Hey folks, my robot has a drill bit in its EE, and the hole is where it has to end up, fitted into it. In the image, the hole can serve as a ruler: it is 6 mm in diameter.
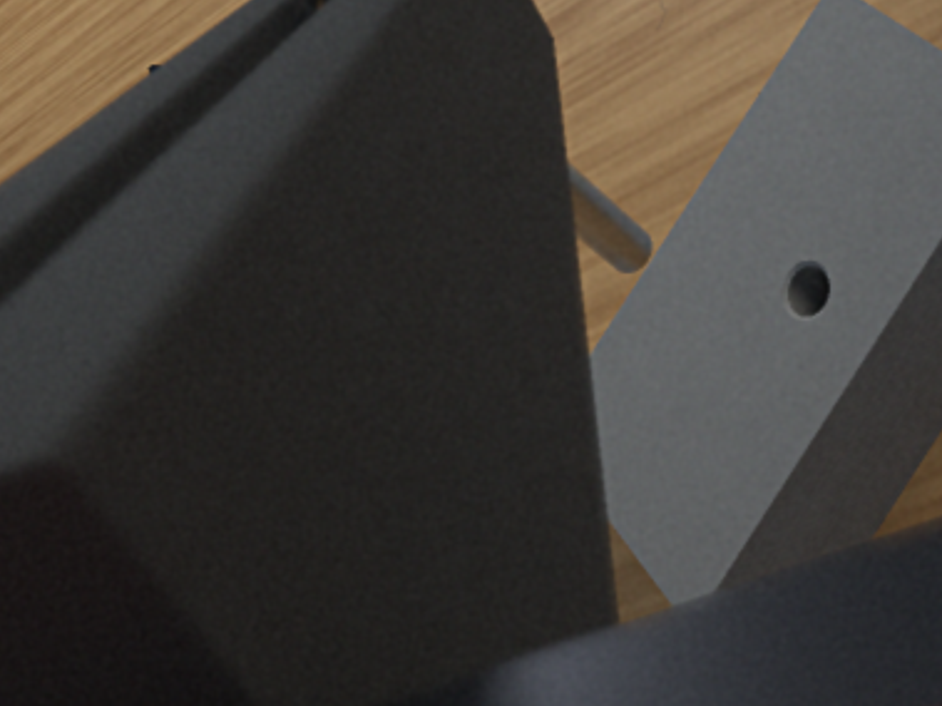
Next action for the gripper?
Tilt the drill bit's back end 10° down in the image and 15° farther from the camera, pivoting on its leading end. Shift the drill bit 2.8 mm up in the image and 2.7 mm farther from the camera. Then push it straight in.
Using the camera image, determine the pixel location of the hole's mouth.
(806, 290)
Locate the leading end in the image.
(632, 251)
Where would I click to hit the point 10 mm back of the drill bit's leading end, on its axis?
(591, 216)
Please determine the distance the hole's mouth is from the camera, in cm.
17.2 cm
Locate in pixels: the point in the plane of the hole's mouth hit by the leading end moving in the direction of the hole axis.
(816, 320)
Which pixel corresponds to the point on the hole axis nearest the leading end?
(624, 217)
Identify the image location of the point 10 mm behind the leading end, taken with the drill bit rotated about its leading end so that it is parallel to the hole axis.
(564, 225)
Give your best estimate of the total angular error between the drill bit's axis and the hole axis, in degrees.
18°
